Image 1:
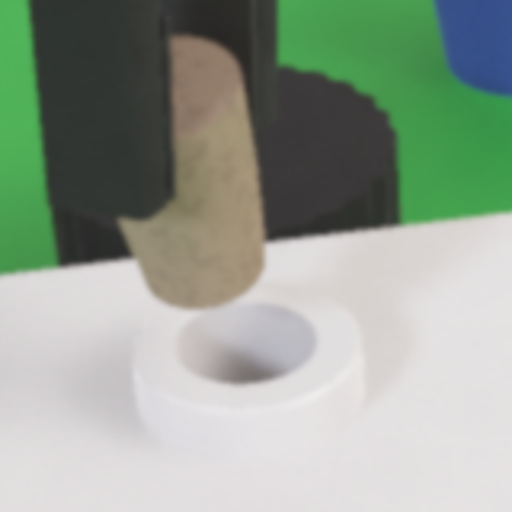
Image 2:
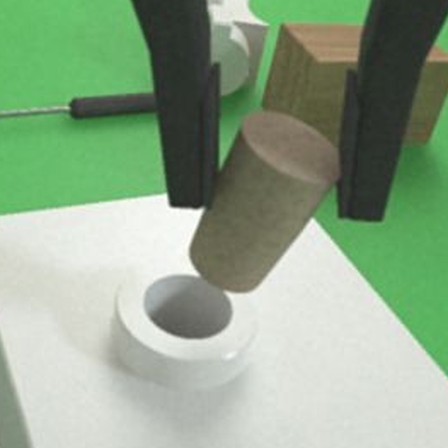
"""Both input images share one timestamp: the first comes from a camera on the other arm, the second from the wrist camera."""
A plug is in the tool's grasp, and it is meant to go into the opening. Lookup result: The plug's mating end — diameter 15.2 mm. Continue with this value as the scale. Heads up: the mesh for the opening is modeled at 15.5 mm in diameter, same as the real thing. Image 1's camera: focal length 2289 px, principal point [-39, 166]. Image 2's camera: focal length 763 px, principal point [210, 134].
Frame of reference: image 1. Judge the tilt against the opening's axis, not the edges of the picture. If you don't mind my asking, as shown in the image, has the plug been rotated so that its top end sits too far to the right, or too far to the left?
Its top end sits 6° too far to the left.

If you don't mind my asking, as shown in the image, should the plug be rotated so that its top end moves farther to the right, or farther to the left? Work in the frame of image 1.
Its top end should move 6° farther to the right.

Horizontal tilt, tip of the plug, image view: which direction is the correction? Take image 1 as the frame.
Left

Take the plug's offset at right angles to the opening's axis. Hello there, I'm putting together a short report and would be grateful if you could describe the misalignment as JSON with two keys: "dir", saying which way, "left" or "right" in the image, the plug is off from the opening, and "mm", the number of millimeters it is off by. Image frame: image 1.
{"dir": "left", "mm": 3.6}

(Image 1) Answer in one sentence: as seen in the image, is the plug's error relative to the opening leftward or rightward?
Its error is leftward.

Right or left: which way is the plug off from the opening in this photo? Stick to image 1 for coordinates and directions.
It's off to the left.

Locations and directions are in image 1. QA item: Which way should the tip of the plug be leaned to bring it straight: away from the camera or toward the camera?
The tip should be leaned 11° toward the camera.

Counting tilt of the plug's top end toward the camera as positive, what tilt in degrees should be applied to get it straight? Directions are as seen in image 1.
-11°

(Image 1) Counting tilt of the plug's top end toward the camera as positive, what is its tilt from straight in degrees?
11°

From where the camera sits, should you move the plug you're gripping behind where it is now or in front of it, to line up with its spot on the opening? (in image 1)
Behind

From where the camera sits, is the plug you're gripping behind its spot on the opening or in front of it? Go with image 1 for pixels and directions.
In front

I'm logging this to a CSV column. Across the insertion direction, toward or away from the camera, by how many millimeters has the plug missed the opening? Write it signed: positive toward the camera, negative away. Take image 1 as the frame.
3.0
